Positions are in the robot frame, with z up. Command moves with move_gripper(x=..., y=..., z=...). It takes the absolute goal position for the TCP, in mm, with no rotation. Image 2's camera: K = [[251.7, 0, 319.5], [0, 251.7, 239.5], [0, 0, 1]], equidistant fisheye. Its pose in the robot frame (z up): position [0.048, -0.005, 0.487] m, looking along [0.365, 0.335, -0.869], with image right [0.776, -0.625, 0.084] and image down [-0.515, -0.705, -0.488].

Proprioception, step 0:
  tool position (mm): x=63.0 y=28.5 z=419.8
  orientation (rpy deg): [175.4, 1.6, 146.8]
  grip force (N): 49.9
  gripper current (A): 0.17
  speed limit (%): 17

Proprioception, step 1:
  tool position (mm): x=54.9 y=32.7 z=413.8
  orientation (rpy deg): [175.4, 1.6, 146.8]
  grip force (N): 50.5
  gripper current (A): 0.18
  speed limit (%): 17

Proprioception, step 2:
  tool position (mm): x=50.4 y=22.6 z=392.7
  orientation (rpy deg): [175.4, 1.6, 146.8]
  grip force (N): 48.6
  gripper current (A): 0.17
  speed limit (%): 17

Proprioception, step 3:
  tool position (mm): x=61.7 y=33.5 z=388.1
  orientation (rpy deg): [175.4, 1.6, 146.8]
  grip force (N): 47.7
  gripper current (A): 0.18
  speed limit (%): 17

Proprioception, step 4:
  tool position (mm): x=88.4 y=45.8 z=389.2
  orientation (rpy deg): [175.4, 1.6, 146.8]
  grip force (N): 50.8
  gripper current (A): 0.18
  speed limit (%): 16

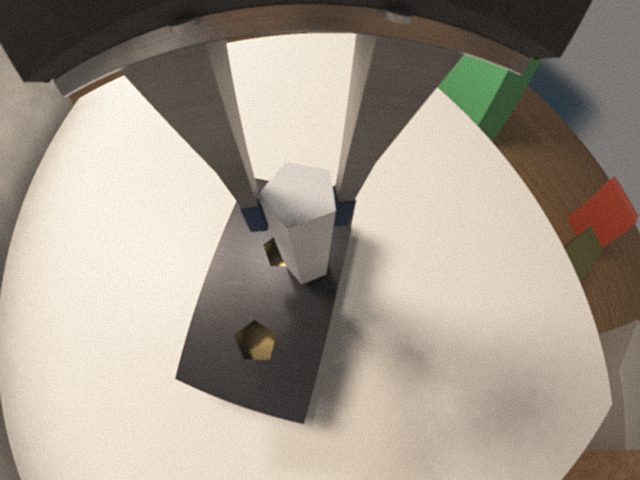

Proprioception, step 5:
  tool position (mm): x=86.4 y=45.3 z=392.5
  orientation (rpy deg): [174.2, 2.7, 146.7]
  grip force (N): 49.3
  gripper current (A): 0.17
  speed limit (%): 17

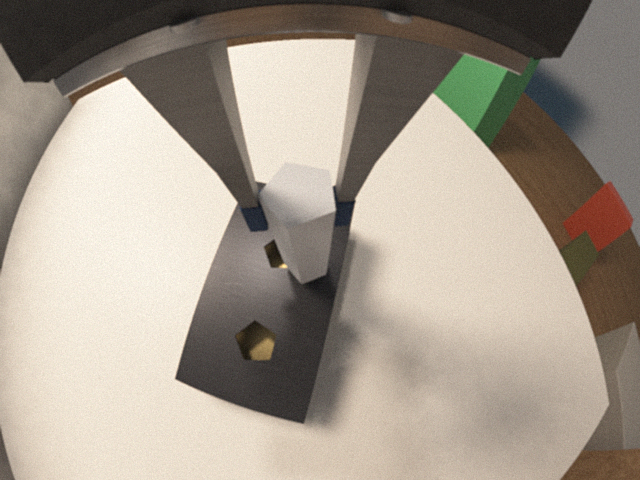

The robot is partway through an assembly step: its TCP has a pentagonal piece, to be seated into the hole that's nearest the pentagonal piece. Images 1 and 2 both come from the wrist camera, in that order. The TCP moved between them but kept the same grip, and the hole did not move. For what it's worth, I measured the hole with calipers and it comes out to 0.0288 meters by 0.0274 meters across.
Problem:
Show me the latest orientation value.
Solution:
[174.2, 2.7, 146.7]
